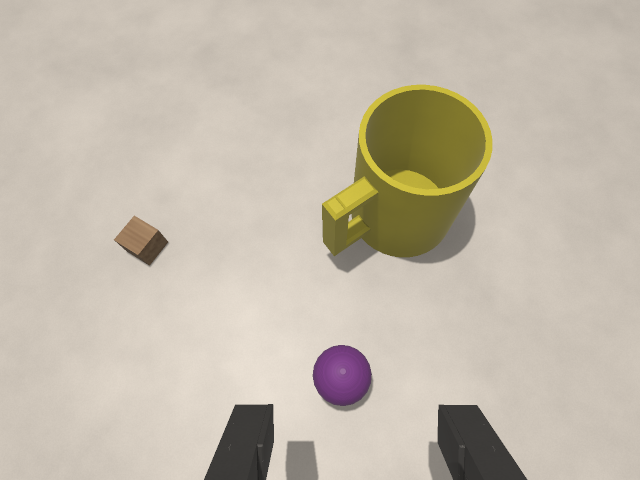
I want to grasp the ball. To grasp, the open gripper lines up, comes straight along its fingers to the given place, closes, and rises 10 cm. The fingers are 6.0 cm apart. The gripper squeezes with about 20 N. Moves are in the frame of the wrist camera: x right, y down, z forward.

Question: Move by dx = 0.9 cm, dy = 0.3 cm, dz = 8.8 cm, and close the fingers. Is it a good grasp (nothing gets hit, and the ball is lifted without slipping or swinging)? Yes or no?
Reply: Yes

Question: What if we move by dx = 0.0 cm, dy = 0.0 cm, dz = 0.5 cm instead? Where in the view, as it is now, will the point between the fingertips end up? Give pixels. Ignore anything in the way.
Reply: [354, 417]

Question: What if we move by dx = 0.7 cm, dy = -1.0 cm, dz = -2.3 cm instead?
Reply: [384, 418]

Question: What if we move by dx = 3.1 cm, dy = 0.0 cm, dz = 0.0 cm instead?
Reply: [438, 422]

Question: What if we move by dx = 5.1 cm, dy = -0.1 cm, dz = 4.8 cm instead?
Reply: [454, 378]

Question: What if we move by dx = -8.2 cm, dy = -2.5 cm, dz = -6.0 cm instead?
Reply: [24, 421]

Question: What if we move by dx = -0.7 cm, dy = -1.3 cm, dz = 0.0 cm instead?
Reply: [335, 387]

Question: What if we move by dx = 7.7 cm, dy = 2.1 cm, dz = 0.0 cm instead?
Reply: [565, 479]

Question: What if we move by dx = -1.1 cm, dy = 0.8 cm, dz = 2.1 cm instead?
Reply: [324, 421]
